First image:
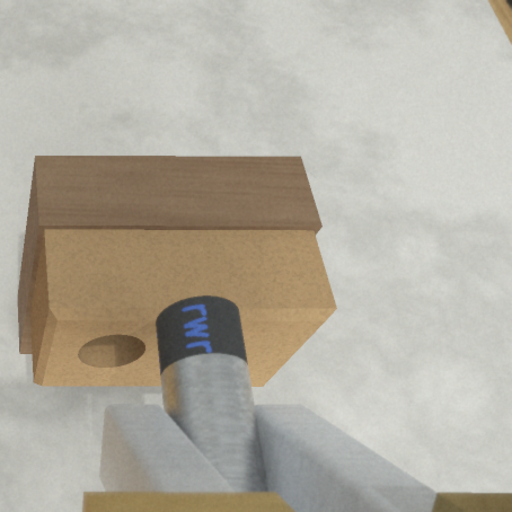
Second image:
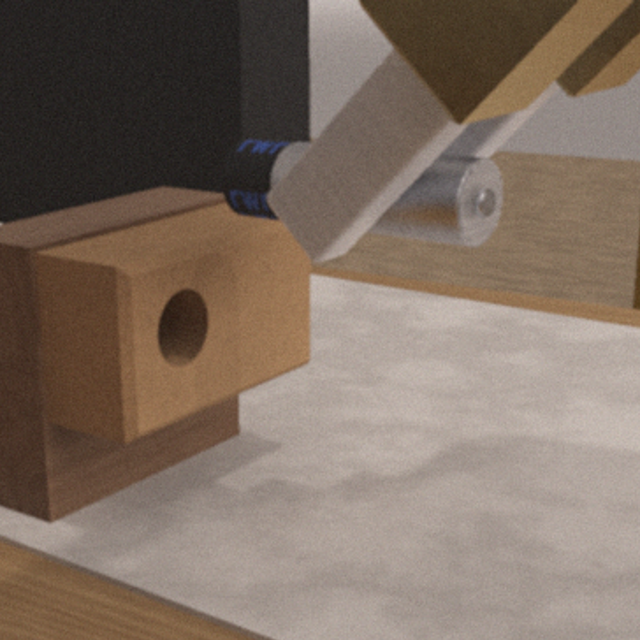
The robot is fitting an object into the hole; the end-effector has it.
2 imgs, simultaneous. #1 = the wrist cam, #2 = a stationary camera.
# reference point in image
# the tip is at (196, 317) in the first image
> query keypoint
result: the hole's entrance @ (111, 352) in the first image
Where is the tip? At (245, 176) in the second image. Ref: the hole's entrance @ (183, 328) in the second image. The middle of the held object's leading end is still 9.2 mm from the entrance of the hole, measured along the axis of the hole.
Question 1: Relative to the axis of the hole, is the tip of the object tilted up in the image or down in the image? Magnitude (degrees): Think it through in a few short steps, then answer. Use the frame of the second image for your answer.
Tip at (245, 176)
50 mm back along its center line: (481, 203)
If it were straight, that would be at (489, 202)
The difference has a component of 2.0 px down in the image
At about 6.28 px/mm, that's 2.0 / 6.28 = 0.3 mm
Its tail end leans asin(0.3 / 50) = 0° that way
Answer: 0 deg
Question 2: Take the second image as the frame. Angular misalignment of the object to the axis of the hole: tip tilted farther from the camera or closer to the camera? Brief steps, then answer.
Tip at (245, 176)
50 mm back along its center line: (481, 203)
If it were straight, that would be at (489, 202)
The difference has a component of 7.0 px closer to the camera
At about 2.86 px/mm, that's 7.0 / 2.86 = 2.4 mm
Its tail end leans asin(2.4 / 50) = 3° that way, so its tip points farther from the camera
Answer: Farther
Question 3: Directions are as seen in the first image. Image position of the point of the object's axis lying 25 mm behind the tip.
(212, 445)
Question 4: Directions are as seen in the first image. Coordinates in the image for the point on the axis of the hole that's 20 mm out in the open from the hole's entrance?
(120, 432)
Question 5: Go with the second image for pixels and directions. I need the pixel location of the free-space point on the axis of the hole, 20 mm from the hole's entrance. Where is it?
(267, 344)
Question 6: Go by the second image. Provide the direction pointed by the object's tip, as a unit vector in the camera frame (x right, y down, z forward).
[-0.75, -0.20, 0.63]
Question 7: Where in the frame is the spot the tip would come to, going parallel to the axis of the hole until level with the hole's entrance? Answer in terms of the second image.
(207, 172)
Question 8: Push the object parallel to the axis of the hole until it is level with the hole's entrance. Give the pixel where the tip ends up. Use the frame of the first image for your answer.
(188, 275)
